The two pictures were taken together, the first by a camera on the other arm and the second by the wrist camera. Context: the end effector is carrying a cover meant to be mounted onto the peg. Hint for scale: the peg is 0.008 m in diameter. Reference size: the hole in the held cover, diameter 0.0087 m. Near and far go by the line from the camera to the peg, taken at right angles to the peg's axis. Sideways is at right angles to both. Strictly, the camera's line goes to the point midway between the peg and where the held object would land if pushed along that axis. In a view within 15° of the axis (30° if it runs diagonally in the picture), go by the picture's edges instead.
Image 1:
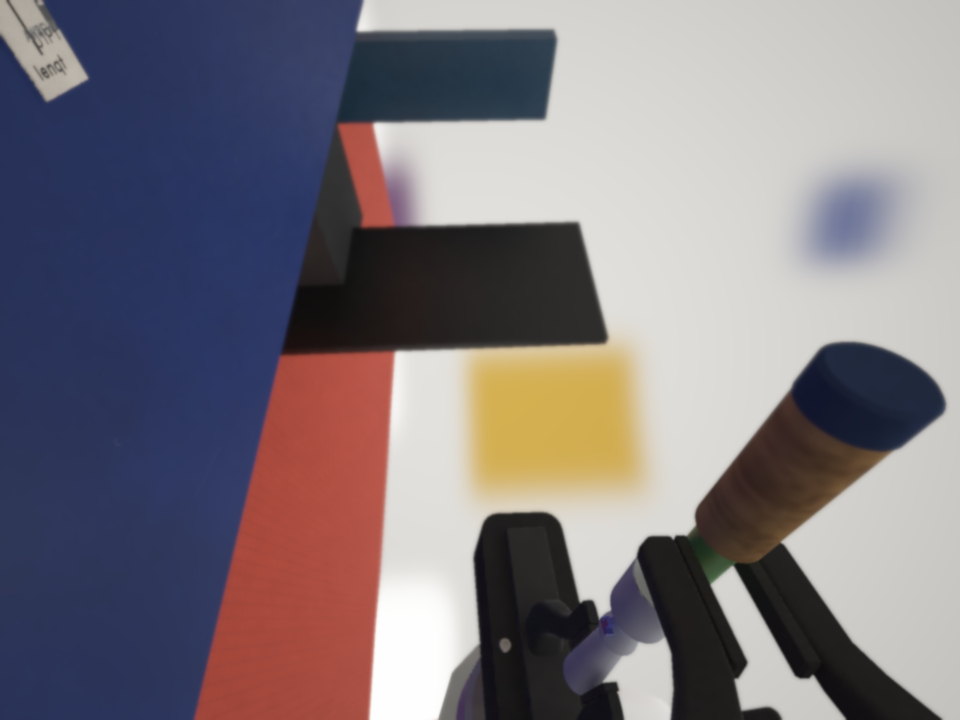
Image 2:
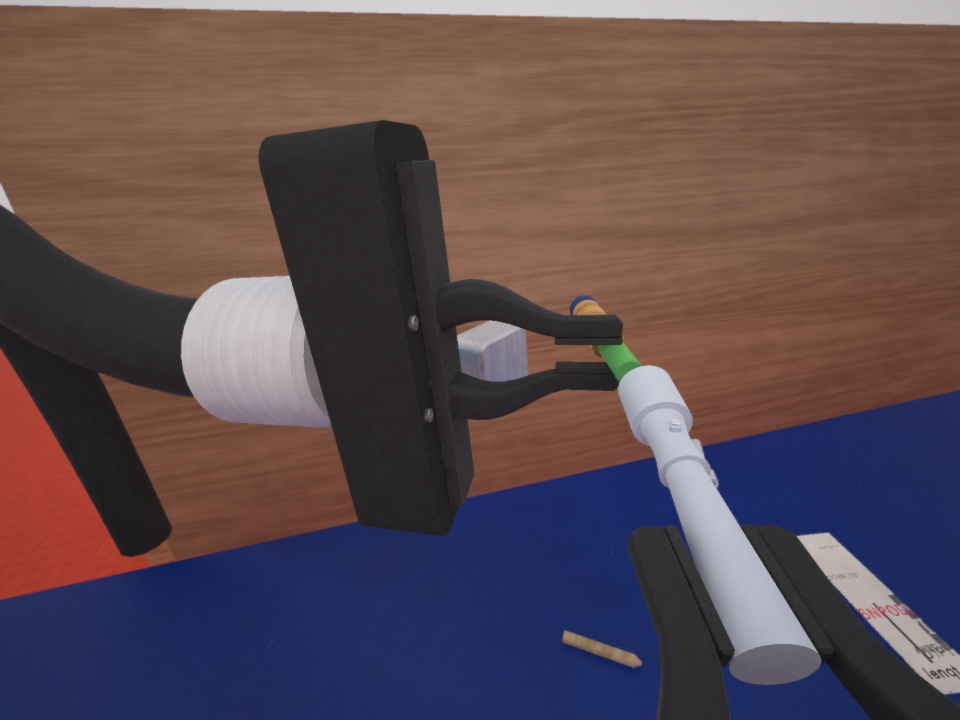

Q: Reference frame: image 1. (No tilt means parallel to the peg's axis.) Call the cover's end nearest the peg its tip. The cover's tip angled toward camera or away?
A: away

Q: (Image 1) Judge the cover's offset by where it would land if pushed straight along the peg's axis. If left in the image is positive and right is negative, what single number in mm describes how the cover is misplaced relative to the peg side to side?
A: +2 mm
